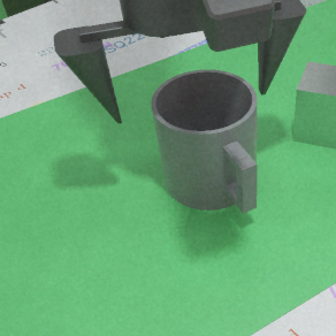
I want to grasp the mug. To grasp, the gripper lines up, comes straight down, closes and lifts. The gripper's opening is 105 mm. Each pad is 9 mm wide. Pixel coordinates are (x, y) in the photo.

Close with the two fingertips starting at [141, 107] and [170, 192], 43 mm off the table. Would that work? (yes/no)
no
